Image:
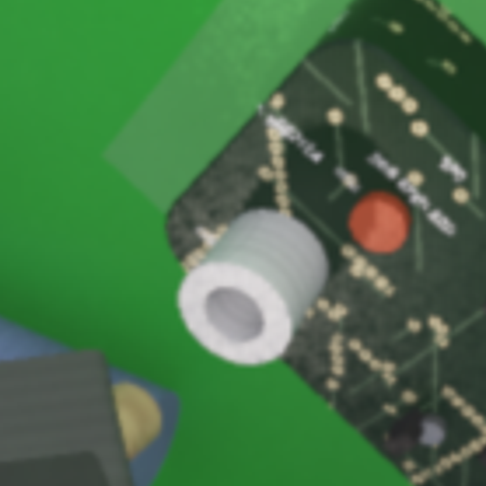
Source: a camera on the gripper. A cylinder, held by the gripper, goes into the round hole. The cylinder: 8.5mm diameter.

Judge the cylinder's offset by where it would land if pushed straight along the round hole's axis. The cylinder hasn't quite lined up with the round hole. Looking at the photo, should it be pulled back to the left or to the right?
It should be pulled back to the right.
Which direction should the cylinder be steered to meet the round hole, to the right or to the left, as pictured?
It should be steered to the right.
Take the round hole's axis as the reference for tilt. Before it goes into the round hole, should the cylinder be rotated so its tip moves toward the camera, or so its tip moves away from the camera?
It should be rotated so its tip moves toward the camera.
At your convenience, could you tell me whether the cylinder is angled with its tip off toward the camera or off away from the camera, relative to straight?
Away
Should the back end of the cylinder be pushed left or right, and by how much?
Right, 7.0°
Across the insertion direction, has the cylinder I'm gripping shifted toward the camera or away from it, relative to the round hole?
It has shifted away from the camera.
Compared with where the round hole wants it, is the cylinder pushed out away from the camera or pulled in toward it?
Pushed out
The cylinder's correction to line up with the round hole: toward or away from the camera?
Toward
